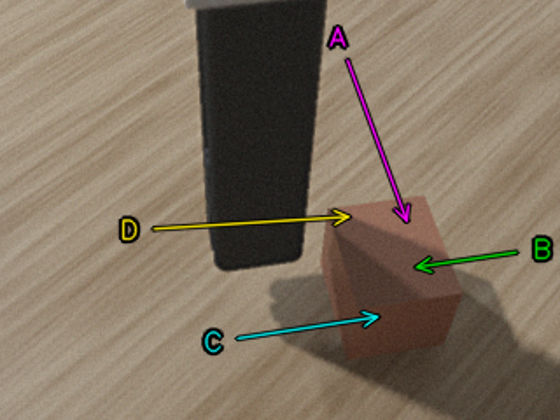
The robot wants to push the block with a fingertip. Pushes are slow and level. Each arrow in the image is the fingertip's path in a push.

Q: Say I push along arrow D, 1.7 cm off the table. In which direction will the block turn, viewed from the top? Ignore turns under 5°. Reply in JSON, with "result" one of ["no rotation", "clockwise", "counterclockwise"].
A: {"result": "clockwise"}
